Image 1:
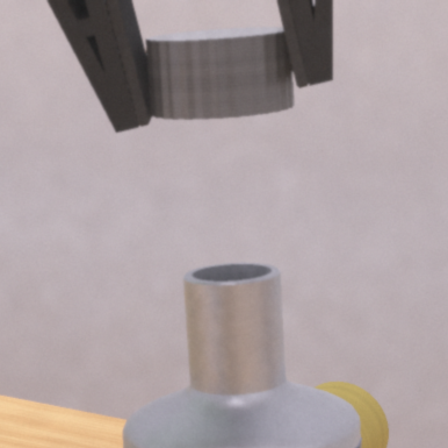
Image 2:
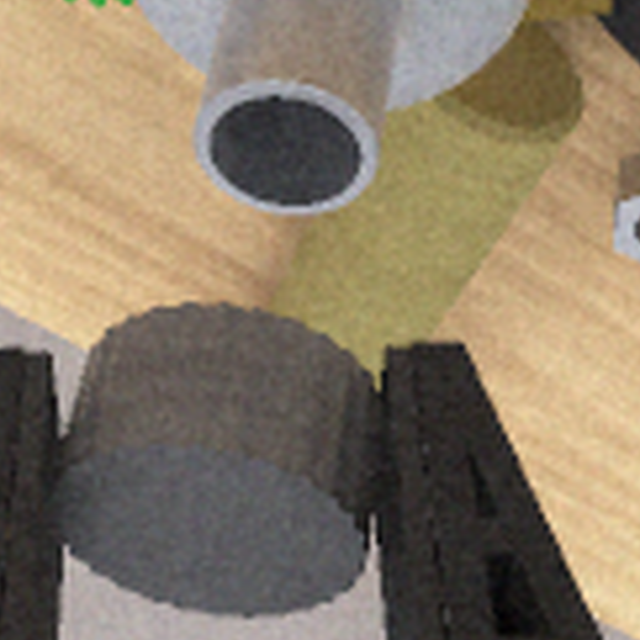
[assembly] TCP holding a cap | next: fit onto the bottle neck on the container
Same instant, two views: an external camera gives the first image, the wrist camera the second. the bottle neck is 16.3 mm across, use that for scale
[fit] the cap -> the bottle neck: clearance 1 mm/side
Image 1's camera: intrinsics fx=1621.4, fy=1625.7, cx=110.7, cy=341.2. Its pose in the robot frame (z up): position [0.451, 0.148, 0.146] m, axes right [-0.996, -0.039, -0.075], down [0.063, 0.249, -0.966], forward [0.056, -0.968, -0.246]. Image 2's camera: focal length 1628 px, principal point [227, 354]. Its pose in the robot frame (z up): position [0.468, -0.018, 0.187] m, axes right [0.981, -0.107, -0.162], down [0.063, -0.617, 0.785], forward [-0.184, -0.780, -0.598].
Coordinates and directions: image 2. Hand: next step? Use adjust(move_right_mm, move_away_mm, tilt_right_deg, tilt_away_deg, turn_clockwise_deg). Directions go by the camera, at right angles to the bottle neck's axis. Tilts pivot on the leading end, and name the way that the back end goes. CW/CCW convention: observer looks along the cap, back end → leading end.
adjust(0.1, 0.7, 0, 0, 0)
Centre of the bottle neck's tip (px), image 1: [231, 272]
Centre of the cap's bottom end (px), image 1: [222, 110]
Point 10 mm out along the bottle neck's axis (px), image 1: [228, 213]
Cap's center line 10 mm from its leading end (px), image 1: [218, 47]
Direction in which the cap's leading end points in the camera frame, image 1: [0.07, 0.97, 0.24]
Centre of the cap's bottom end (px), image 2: [233, 400]
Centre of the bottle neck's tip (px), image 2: [284, 153]
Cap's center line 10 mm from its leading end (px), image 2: [211, 510]
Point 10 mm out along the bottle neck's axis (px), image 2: [267, 239]
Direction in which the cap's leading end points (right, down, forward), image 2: [0.16, -0.79, 0.60]
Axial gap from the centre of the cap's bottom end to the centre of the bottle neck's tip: 27.1 mm
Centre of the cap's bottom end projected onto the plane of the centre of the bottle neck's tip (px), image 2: [283, 147]
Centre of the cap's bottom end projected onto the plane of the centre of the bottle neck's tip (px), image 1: [231, 273]
